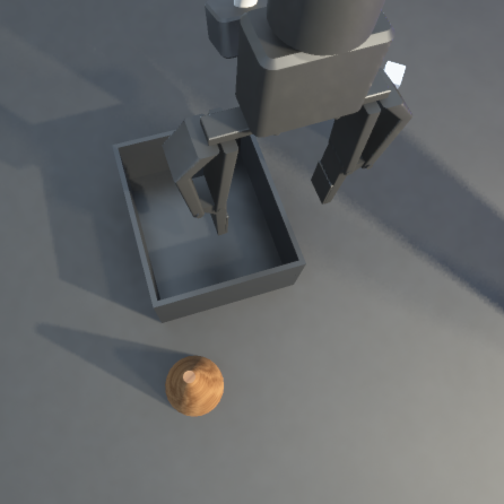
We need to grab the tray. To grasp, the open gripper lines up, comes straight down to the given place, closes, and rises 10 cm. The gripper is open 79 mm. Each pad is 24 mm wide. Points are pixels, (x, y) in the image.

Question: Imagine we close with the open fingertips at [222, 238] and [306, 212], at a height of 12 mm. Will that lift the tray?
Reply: Yes
